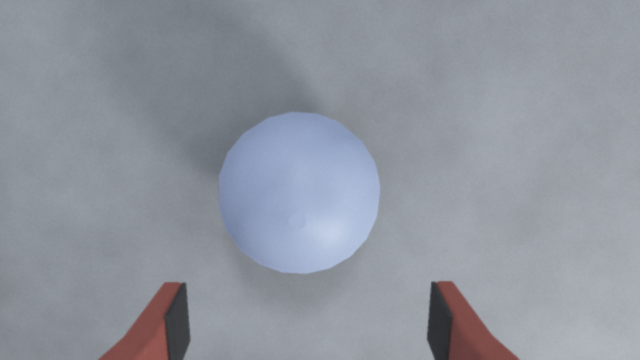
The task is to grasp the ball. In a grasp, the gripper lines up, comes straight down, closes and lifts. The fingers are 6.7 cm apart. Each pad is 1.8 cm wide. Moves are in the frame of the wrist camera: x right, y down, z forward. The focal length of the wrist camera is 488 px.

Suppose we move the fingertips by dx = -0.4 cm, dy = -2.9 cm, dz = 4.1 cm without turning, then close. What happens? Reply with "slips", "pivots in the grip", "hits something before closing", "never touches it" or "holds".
holds
